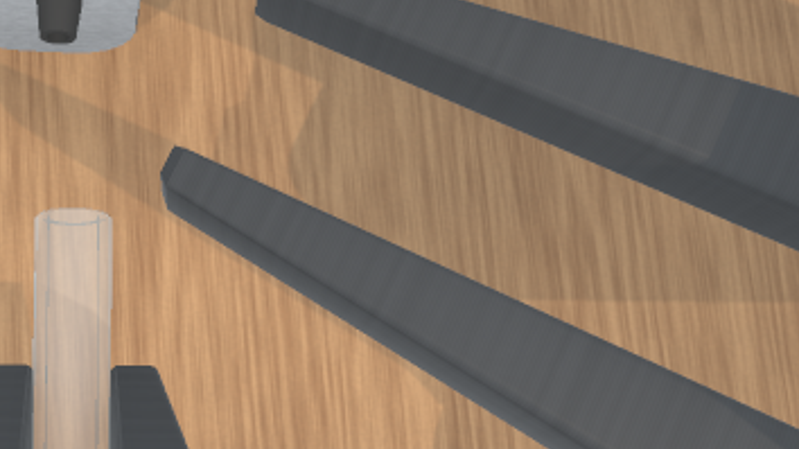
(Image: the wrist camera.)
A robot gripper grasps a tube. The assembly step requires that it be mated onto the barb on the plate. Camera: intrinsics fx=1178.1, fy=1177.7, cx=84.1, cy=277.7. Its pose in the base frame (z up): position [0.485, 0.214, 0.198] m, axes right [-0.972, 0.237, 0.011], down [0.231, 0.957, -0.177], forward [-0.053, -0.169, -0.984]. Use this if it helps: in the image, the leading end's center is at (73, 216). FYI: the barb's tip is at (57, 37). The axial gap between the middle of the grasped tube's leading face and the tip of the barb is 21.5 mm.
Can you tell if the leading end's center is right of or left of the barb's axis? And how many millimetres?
3 mm right

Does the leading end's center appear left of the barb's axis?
No

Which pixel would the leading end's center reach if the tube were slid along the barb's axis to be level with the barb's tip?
(81, 45)

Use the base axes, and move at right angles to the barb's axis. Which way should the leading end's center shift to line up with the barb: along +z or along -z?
+z

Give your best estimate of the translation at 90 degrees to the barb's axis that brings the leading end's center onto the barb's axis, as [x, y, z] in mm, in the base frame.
[2.7, -0.8, 2.2]

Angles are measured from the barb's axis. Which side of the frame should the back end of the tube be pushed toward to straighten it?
Left

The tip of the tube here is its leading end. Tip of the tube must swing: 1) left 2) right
2

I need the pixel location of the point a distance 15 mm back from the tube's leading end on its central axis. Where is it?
(72, 341)

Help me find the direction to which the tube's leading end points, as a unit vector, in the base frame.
[-0.24, -0.97, -0.03]

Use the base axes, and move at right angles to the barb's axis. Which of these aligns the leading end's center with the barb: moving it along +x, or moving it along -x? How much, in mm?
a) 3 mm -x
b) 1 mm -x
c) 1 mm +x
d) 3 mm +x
d

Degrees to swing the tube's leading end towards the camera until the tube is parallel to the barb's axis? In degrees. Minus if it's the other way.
2

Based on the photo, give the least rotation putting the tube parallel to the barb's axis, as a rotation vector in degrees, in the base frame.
[-1, 0, -2]

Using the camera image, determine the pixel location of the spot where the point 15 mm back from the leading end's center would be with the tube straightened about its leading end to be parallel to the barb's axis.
(67, 342)

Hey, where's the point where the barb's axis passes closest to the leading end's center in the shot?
(49, 211)

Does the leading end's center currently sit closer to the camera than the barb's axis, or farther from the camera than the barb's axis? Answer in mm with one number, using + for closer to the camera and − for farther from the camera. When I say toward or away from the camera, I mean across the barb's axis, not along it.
-2

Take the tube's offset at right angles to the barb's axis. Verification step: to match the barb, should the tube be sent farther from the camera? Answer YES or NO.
NO

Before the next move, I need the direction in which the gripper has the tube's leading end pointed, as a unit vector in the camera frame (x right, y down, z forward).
[0.01, -0.98, 0.20]
